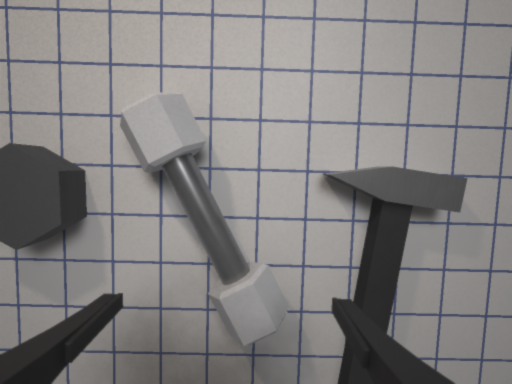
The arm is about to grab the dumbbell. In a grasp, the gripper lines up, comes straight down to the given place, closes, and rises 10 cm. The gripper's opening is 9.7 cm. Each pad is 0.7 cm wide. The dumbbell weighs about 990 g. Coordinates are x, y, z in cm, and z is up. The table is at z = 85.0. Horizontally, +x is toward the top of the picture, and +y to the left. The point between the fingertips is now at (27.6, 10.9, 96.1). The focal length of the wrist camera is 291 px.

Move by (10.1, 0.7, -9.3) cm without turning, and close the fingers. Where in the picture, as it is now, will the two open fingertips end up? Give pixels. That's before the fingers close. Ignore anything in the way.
(163, 114) and (291, 118)

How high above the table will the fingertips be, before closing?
1.8 cm

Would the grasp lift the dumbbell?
No.
